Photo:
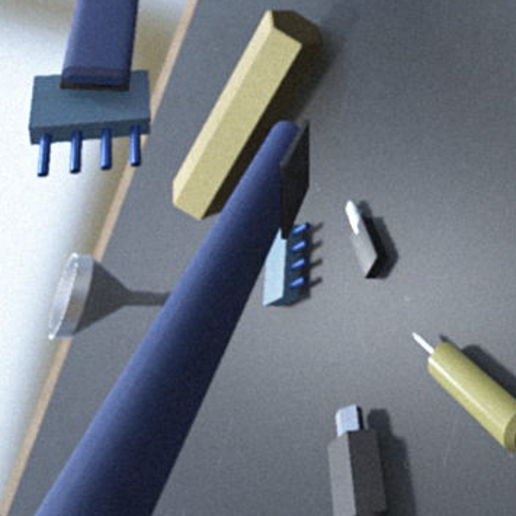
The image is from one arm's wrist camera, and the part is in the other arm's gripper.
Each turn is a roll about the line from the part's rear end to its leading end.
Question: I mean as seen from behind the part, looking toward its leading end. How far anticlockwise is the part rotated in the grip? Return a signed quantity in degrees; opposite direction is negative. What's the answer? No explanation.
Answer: -4
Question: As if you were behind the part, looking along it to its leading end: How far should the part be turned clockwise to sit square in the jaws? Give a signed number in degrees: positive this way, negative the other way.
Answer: -4
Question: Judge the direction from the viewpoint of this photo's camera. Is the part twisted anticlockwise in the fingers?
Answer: yes
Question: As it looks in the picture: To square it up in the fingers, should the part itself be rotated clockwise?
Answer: yes
